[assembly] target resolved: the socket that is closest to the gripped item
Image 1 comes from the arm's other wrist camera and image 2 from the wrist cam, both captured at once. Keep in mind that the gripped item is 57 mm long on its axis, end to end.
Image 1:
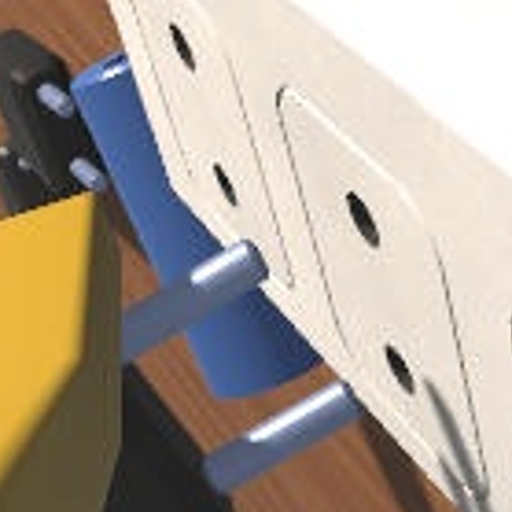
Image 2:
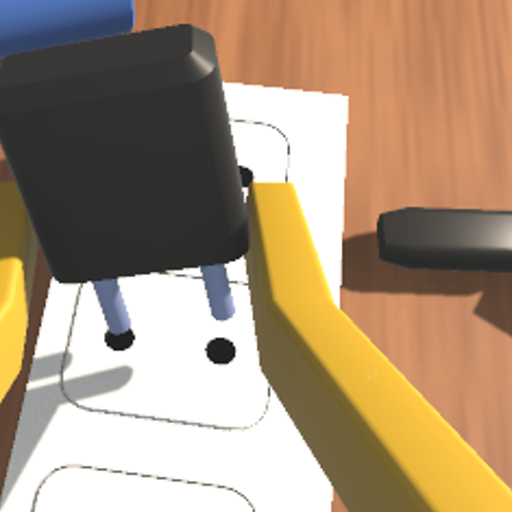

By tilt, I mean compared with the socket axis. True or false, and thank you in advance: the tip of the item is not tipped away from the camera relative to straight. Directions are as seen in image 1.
True
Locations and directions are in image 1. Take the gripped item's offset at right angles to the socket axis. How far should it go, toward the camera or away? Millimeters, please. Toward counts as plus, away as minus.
+0.8 mm
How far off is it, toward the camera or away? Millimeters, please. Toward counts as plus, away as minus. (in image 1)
-0.8 mm
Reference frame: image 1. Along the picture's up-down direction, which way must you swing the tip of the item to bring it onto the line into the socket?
Downward
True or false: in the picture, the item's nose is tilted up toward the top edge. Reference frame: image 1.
True
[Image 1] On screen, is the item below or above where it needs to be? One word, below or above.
above
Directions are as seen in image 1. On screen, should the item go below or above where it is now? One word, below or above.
below
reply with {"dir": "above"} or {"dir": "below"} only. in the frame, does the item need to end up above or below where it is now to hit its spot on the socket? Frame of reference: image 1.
{"dir": "below"}
